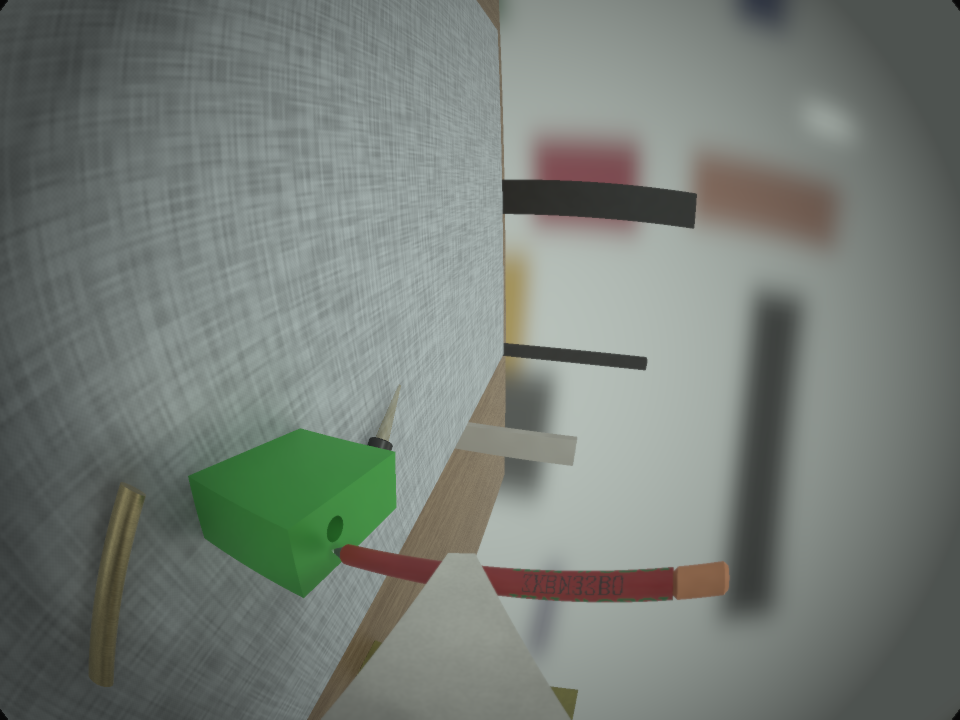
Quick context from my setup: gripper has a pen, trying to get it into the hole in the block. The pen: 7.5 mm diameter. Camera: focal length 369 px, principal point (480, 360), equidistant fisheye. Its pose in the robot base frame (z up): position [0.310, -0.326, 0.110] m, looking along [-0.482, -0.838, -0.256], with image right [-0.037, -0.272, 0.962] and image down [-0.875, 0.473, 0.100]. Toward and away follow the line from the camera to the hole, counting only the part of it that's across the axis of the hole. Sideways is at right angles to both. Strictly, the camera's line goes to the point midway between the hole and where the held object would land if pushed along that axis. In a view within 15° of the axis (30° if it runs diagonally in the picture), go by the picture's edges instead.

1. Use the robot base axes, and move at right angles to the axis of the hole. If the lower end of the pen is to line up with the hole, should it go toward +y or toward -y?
-y
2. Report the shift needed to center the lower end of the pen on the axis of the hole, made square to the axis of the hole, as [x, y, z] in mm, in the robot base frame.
[3.5, -7.1, 0.0]
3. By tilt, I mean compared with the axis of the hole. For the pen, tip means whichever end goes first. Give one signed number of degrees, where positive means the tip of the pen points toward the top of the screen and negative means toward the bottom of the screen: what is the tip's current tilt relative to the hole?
-4.9
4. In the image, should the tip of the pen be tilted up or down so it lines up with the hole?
up
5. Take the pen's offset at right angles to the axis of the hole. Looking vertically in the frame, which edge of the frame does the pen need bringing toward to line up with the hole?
The top edge
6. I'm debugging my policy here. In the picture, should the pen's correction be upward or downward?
Upward
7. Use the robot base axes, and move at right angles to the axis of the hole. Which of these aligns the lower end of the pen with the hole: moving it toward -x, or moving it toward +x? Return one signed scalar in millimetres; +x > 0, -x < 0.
3.5
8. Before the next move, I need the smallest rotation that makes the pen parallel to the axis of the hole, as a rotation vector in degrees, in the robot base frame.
[4, -21, 0]
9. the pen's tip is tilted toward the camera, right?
no
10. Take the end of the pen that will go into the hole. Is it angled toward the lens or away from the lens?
Away from the lens
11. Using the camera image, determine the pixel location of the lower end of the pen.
(332, 550)
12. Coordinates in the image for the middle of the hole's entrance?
(335, 529)
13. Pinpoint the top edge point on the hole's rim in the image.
(339, 516)
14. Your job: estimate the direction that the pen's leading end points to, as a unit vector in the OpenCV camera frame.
[-0.86, 0.19, 0.48]
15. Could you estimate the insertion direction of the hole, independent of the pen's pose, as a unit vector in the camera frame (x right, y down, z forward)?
[-0.96, -0.10, 0.26]
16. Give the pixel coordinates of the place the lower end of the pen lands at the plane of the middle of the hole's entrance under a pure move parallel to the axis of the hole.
(328, 548)
